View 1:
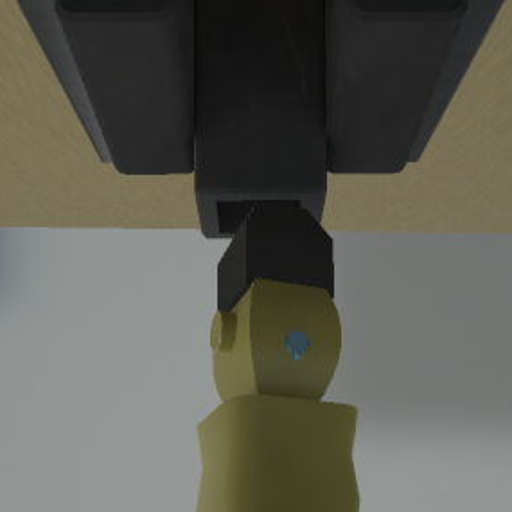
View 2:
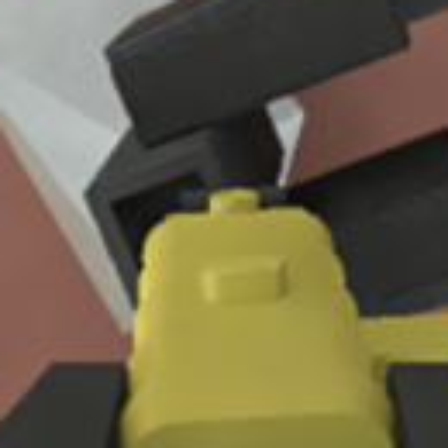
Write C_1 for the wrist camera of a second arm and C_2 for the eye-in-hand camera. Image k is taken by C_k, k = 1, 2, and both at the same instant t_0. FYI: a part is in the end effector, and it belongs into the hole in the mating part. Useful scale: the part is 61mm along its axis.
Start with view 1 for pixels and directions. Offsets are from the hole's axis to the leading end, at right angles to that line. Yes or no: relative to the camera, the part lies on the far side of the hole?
No
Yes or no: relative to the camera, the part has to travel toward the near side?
No
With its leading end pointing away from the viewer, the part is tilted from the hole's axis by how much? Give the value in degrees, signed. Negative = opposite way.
7.2
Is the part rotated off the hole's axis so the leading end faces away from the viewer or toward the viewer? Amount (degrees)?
7.2° away
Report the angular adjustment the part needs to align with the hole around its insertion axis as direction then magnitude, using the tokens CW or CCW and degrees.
CCW 20.0
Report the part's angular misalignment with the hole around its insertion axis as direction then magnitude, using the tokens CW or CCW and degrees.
CW 20.0
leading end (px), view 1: (273, 216)
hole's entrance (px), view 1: (260, 217)
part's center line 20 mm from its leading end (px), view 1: (274, 404)
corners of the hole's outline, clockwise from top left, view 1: (215, 200), (305, 200), (301, 233), (219, 233)
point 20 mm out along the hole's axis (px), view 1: (261, 397)
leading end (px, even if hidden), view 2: (233, 226)
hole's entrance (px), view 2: (172, 229)
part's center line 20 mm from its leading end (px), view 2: (239, 290)
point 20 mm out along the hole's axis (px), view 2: (139, 304)
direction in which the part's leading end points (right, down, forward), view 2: [-0.04, -0.11, 0.99]
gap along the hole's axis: 2.3 mm
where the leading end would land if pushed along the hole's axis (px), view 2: (235, 219)
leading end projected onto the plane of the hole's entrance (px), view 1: (273, 195)
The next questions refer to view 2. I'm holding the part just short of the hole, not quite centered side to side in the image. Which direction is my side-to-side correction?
Leftward.
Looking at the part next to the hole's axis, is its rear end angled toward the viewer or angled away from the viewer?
toward
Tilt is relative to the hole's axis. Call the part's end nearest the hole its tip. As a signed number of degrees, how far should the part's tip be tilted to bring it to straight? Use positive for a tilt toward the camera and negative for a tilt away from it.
+5.0°
